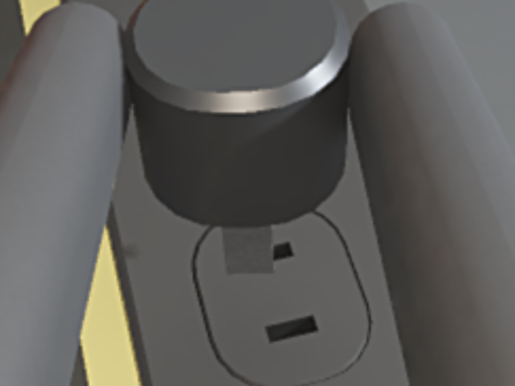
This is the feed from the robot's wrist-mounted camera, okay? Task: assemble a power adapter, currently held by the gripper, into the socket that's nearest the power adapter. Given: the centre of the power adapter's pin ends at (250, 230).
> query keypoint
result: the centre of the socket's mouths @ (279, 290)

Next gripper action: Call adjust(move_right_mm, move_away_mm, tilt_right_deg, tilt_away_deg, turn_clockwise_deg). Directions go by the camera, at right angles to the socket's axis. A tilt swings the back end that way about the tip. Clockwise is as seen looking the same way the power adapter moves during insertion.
adjust(4.5, 0.8, 3, -4, -15)
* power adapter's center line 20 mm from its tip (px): (243, 135)
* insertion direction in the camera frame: [0.00, 0.66, 0.75]
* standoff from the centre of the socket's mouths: 18.0 mm
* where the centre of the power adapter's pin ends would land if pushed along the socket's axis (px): (249, 294)
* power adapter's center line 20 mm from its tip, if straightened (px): (251, 145)
